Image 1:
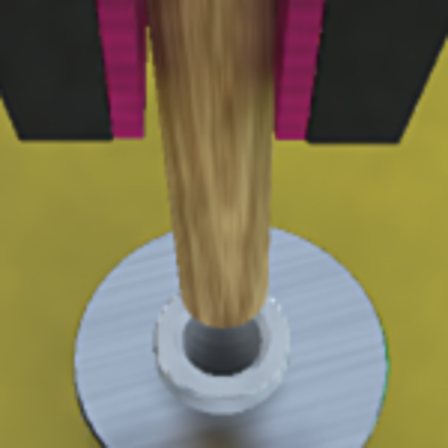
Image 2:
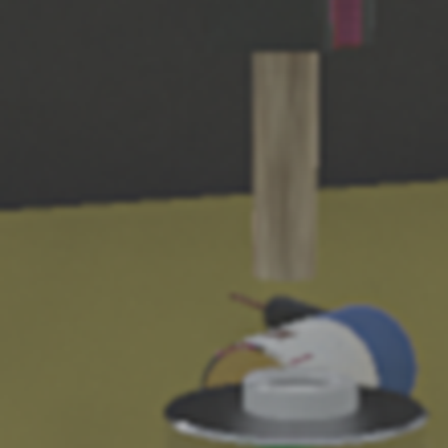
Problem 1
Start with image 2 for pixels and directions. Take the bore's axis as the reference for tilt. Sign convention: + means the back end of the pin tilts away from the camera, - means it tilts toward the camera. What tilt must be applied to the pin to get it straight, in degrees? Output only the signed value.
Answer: -2

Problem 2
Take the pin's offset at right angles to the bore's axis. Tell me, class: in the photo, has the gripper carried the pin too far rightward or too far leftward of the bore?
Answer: It has carried it too far leftward.

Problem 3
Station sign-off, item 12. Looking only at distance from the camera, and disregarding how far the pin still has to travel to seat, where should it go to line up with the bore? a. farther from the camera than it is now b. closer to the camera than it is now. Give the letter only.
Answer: b

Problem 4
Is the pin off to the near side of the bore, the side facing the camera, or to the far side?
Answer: far
